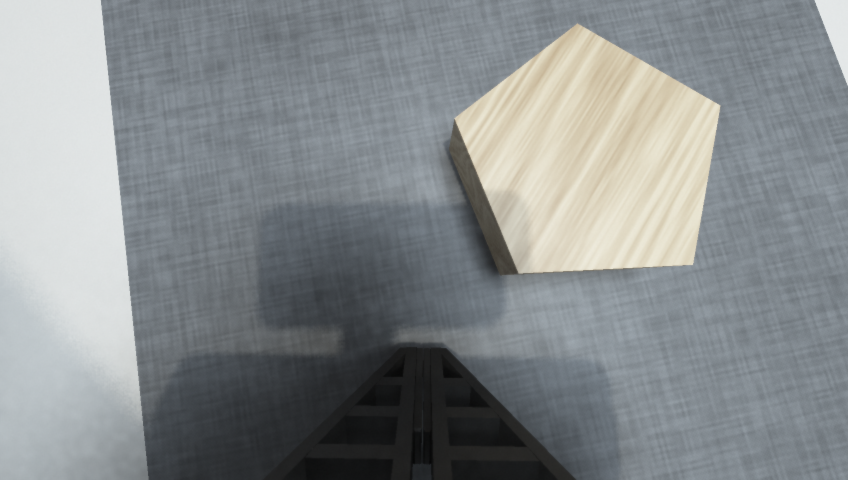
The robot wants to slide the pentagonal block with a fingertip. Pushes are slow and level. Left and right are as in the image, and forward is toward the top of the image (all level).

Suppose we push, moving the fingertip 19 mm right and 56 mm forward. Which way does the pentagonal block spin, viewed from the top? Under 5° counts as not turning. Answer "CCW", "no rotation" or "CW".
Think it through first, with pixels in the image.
The push goes from (423, 361) to (491, 151).
In the image, it goes mostly up.
The center of mass is at (574, 167). Projected to the push's height, it's at (567, 173).
The push's line passes left of the center of mass.
Pushing up, left of the center of mass, turns it clockwise.
Answer: CW

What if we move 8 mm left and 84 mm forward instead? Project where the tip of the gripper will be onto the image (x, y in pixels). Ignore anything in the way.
(395, 56)
